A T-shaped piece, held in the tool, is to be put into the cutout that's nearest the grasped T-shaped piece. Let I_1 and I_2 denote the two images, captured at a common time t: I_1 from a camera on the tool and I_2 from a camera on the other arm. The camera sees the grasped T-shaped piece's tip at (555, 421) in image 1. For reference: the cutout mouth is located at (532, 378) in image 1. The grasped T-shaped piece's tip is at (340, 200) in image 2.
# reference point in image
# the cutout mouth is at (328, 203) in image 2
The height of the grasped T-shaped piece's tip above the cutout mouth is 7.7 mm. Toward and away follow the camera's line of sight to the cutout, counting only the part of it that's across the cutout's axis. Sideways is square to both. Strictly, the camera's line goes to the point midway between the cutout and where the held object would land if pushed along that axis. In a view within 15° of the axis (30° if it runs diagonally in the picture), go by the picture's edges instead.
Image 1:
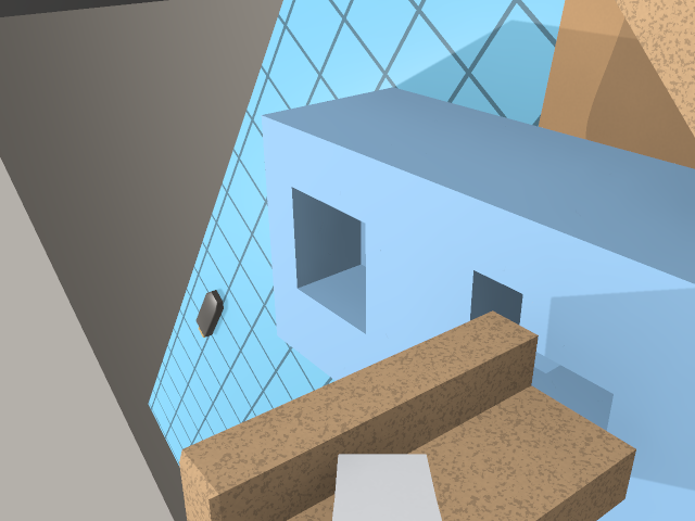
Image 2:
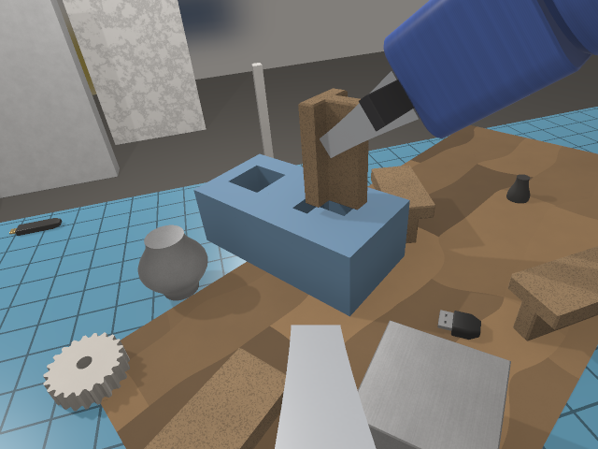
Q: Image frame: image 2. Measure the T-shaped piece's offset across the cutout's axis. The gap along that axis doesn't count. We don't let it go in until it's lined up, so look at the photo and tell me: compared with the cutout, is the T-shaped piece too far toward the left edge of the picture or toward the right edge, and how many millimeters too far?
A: Toward the right edge, 9.6 mm

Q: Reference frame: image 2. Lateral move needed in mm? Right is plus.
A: -9.6 mm

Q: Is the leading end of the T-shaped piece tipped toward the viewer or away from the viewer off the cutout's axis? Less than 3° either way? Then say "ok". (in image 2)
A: ok

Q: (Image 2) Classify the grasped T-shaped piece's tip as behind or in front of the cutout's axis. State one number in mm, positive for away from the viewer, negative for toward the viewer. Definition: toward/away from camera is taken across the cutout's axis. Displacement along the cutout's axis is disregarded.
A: -7.8

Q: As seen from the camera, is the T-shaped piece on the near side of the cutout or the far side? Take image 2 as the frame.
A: near
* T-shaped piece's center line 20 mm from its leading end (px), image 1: (489, 461)
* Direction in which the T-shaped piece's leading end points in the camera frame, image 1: [0.80, -0.27, 0.54]
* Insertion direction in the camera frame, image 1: [0.79, -0.29, 0.54]
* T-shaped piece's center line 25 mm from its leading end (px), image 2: (340, 169)
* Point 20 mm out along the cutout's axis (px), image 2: (327, 181)
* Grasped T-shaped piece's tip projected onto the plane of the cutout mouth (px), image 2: (341, 208)
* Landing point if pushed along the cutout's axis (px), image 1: (577, 407)

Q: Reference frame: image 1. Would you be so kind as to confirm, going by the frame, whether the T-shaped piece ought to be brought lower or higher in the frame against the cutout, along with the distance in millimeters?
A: Higher, 10.3 mm

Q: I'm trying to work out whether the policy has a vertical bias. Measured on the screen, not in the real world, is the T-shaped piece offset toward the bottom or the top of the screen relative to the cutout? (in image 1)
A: Bottom
